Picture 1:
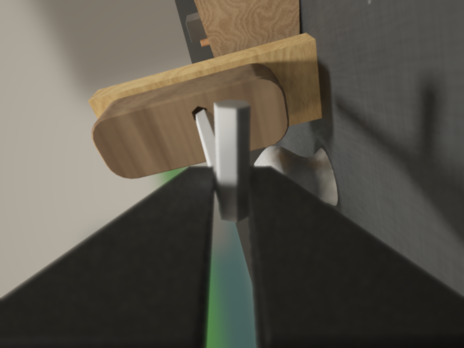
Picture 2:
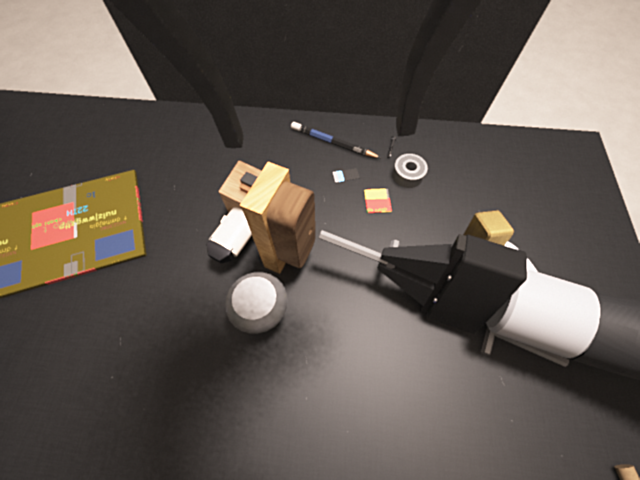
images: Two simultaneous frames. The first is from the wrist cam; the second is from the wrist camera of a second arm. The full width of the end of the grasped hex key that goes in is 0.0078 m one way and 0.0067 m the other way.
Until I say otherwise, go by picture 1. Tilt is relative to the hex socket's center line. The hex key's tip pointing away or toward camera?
away
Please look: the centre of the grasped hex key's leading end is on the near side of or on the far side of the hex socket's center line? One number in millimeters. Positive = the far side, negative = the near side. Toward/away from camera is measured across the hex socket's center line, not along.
-1.8
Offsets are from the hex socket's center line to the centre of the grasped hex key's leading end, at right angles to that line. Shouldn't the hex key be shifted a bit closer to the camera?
No
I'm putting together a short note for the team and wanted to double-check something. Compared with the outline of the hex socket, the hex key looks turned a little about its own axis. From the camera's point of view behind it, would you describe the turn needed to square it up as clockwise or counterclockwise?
Counterclockwise
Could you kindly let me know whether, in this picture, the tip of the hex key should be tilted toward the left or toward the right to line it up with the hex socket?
The tip should be tilted toward the right.
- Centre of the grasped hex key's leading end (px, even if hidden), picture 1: (204, 118)
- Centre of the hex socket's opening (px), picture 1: (200, 114)
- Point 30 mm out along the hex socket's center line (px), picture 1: (197, 147)
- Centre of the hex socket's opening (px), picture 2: (310, 230)
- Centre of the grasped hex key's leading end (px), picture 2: (319, 234)
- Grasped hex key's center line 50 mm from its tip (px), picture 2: (374, 255)
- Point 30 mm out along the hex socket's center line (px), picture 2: (343, 243)
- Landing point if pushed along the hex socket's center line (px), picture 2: (311, 230)
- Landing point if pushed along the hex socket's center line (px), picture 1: (204, 110)
